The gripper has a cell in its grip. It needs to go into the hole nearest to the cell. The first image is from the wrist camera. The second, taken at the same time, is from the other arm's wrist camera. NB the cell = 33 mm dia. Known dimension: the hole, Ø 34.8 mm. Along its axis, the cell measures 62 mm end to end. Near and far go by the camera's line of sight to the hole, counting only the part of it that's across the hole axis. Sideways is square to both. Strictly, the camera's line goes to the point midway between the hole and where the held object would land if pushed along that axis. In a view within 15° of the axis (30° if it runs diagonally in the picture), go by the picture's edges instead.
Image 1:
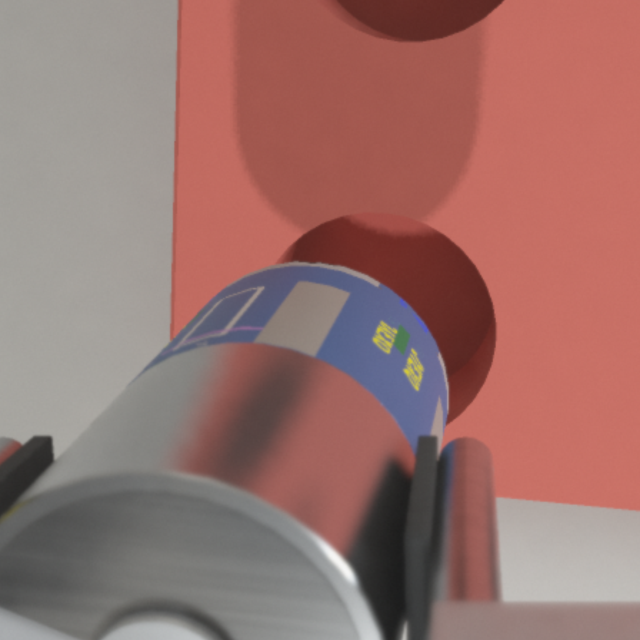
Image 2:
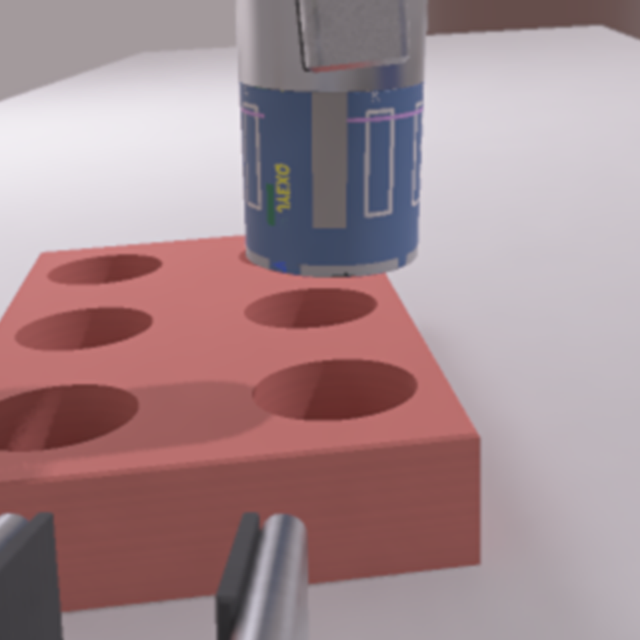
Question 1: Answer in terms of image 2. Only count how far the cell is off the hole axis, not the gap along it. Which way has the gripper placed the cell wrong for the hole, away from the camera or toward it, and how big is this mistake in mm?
Toward the camera, 4.8 mm.

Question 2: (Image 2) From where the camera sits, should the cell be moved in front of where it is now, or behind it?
behind

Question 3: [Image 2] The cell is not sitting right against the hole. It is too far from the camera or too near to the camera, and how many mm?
Too near to the camera, by 4.8 mm.

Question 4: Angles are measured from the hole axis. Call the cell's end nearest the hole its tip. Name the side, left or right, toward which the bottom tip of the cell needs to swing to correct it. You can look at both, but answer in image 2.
right

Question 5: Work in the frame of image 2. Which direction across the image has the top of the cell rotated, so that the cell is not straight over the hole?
Right

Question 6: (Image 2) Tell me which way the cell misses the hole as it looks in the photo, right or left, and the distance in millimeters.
Right, 1.2 millimeters

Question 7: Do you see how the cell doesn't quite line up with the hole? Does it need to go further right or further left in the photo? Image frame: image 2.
It needs to go further left.

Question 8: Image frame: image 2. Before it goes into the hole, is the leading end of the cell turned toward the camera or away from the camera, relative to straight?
away

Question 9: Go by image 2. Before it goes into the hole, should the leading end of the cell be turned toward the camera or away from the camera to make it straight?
toward

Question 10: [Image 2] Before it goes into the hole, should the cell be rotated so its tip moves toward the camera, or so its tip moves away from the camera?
It should be rotated so its tip moves toward the camera.
